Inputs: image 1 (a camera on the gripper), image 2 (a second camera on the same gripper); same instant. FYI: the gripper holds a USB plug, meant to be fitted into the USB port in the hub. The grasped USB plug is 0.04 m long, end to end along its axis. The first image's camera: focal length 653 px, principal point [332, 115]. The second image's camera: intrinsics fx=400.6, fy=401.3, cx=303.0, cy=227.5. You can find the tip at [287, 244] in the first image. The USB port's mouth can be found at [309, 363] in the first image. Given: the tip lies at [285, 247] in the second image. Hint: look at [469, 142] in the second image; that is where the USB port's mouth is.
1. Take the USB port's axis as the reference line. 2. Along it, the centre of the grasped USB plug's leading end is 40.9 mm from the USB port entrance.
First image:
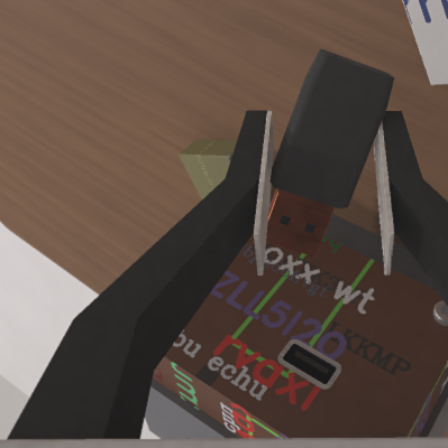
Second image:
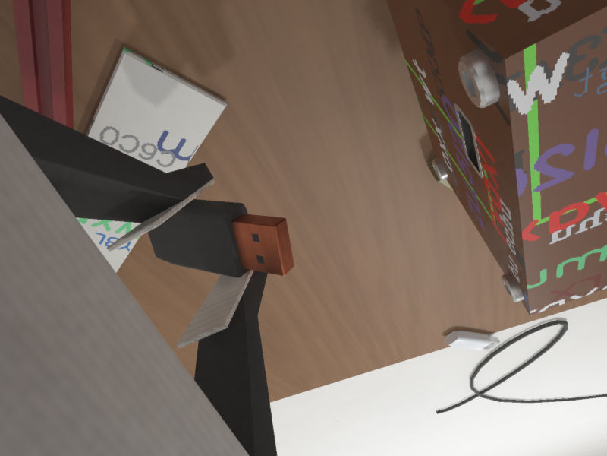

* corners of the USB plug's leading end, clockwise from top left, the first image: [260, 232], [314, 248], [315, 257], [259, 240]
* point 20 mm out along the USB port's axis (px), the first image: [308, 314]
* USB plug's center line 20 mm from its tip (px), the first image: [321, 156]
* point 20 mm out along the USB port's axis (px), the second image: [367, 190]
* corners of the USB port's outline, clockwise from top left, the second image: [457, 108], [470, 125], [480, 174], [468, 156]
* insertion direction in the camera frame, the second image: [0.88, -0.42, -0.24]
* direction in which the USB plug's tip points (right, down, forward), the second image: [0.85, 0.09, -0.52]
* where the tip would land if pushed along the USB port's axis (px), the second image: [473, 159]
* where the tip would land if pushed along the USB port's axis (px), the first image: [293, 354]

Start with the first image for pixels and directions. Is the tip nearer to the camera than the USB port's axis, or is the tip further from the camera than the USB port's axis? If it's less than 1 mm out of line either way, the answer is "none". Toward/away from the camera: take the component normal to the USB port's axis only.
further

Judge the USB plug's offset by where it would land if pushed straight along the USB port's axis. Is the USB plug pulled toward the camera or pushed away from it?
pushed

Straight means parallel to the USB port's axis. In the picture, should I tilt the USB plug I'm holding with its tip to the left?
No

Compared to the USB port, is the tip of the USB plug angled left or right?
Left.

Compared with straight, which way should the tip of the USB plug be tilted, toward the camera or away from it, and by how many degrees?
Away from the camera, 26°

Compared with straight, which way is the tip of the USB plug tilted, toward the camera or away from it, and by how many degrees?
Toward the camera, 26°

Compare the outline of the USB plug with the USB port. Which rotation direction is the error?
Counterclockwise

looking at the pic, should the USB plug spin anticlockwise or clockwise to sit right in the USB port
clockwise

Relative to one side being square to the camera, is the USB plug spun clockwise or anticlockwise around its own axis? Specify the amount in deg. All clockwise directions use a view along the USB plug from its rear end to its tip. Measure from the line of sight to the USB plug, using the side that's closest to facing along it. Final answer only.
10° anticlockwise
